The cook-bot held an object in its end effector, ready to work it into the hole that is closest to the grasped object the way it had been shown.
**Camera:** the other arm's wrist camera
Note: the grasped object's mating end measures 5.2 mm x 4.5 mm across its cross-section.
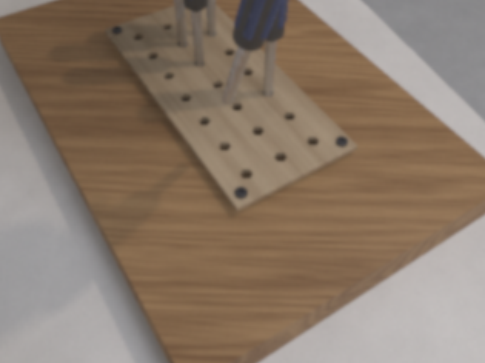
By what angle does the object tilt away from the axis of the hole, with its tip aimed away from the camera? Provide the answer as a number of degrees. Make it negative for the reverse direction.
15

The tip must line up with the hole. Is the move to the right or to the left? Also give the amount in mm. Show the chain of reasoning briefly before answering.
Tip at (227, 100), hole at (224, 146)
Gap along the axis ≈ 33.0 mm
Pushed straight in, it lands at (227, 150)
Its miss has a component of 3.4 px to the right
Scale that way ≈ 2.13 px/mm
Offset = 3.4 / 2.13 = 1.6 mm
So: 1.6 mm left

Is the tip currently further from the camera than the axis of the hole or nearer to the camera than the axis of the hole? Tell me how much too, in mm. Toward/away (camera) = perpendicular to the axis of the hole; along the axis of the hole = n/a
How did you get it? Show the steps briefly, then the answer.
Tip at (227, 100), hole at (224, 146)
Gap along the axis ≈ 33.0 mm
Pushed straight in, it lands at (227, 150)
Its miss has a component of 4.2 px nearer to the camera
Scale that way ≈ 1.63 px/mm
Offset = 4.2 / 1.63 = 2.6 mm
So: 2.6 mm nearer

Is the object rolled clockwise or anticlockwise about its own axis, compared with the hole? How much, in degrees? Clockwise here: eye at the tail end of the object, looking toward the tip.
Can't tell exactly from this view: somewhere between 6 degrees clockwise and 37 degrees anticlockwise. I'd look again from closer, or from another side.

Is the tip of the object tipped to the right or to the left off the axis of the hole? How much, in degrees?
10 degrees left

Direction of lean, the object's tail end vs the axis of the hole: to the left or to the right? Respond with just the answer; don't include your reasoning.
Right
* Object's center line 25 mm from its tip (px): (238, 67)
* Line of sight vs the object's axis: 32 degrees
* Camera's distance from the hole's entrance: 26.1 cm
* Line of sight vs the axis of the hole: 40 degrees
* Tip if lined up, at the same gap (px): (223, 96)
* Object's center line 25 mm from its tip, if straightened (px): (226, 54)
